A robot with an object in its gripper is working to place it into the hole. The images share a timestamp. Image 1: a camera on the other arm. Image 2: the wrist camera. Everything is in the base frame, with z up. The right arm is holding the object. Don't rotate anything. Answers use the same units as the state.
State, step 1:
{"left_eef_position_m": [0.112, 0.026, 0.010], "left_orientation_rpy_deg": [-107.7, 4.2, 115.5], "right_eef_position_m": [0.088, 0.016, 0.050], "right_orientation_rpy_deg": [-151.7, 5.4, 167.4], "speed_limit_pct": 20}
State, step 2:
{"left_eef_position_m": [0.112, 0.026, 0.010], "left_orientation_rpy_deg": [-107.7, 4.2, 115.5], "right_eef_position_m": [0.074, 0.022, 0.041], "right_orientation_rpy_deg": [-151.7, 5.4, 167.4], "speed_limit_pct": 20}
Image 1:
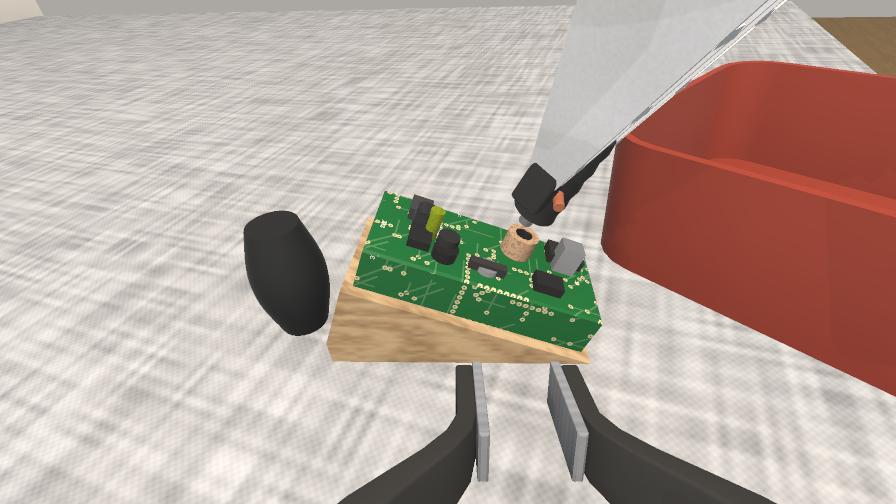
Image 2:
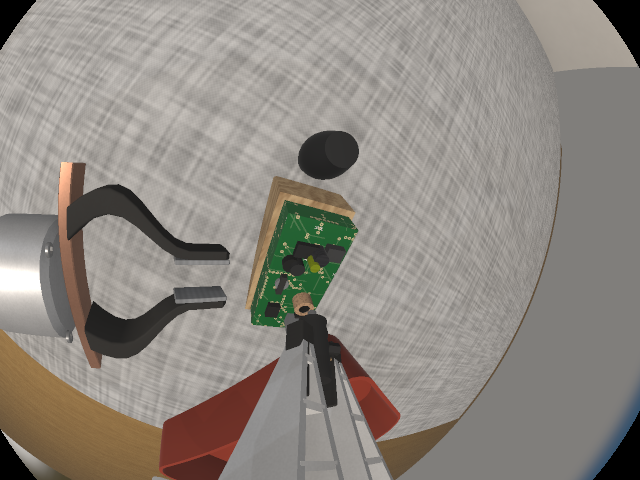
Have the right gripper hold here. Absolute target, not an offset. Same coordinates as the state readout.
[0.074, 0.022, 0.041]
